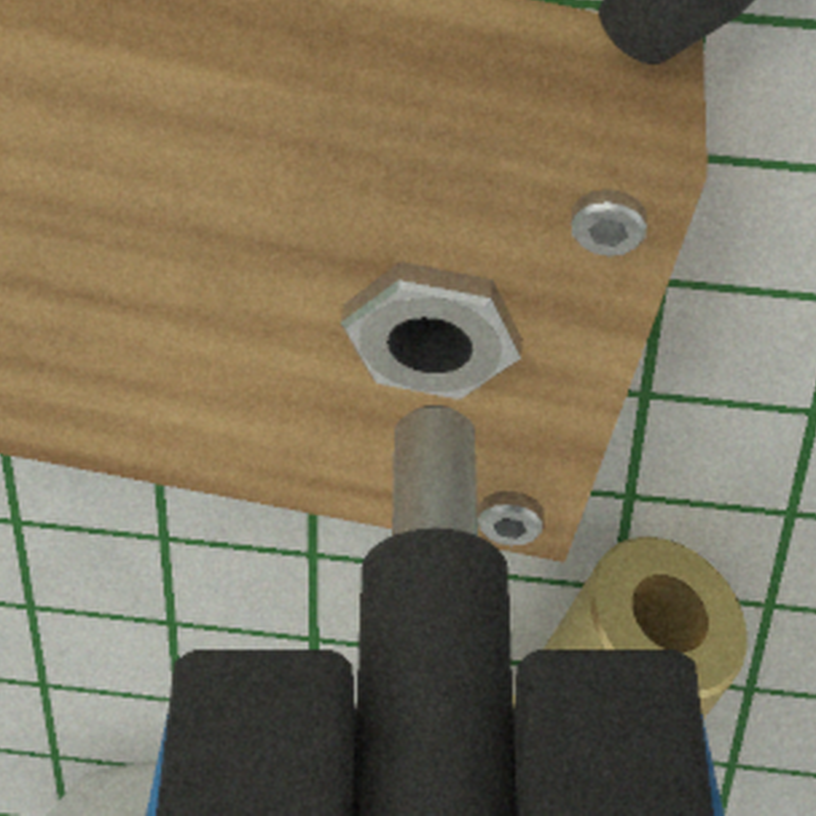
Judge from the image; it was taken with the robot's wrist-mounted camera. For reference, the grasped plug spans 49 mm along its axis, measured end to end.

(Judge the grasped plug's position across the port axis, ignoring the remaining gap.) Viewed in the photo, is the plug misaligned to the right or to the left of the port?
Right
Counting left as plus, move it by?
1.0 mm
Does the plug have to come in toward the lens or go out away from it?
out
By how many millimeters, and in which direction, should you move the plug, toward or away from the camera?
1.8 mm away from the camera
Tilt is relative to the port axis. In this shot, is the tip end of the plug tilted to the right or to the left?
It's tilted to the left.
